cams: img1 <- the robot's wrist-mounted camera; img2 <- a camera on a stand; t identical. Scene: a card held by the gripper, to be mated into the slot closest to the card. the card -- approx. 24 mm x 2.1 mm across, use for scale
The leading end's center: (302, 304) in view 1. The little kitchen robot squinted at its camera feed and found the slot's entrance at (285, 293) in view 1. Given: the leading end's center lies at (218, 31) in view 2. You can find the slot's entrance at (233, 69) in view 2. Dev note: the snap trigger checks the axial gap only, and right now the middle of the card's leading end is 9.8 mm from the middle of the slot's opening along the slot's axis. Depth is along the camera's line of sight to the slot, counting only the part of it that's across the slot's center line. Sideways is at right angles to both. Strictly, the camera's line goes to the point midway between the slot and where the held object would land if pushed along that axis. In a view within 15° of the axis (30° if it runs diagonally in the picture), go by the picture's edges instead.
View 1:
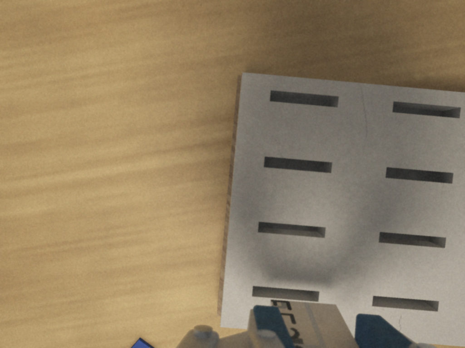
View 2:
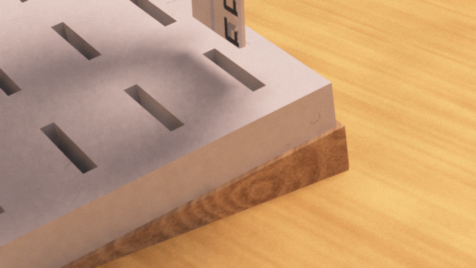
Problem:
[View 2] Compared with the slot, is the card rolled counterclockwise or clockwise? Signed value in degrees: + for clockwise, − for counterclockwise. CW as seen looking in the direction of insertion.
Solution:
0

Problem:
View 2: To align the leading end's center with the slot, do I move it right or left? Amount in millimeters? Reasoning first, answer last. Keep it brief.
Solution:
Leading end at (218, 31), slot at (233, 69)
Gap along the axis ≈ 9.8 mm
Pushed straight in, it lands at (223, 62)
Its miss has a component of 8.1 px left
Scale that way ≈ 3.66 px/mm
Offset = 8.1 / 3.66 = 2.2 mm
Answer: 2.2 mm right

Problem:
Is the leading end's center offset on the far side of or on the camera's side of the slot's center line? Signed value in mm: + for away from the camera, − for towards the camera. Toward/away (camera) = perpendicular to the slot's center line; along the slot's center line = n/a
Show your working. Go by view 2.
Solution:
View 2: leading end at (218, 31), slot at (233, 69)
View 1: leading end at (302, 304), slot at (285, 293)
Let g be the gap along the axis, d the offset away from view 2's camera, and s the offset to the right in view 2
s ≈ -2.2 mm
In view 2 it looks 10.6 mm out along the axis: 0.85 g + 0.53 d = 10.6
In view 1 it looks 4.3 mm across the axis (right is positive): 0.57 d - 0.82 s = 4.3
Solving: g = 9.7 mm, d = 4.4 mm
Answer: 4.4

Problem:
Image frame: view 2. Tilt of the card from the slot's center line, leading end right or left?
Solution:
left

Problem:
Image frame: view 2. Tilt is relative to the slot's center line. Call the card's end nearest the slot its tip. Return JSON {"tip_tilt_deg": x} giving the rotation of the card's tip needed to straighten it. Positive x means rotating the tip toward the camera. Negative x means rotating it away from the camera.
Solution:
{"tip_tilt_deg": -4}
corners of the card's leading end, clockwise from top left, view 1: (270, 299), (335, 304), (334, 309), (269, 304)
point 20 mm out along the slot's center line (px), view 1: (294, 314)
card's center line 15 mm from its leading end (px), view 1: (311, 327)
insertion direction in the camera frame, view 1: [-0.01, -0.05, 1.00]
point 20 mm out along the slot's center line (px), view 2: (222, 5)
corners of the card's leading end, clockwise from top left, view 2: (192, 17), (199, 15), (245, 47), (239, 49)
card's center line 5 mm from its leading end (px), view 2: (217, 15)
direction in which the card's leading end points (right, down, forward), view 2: [0.04, 0.85, 0.52]
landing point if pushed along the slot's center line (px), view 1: (298, 294)

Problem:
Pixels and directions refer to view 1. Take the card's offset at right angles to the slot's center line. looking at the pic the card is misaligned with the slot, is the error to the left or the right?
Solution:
to the right

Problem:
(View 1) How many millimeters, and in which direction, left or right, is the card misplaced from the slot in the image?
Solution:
4.2 mm, right
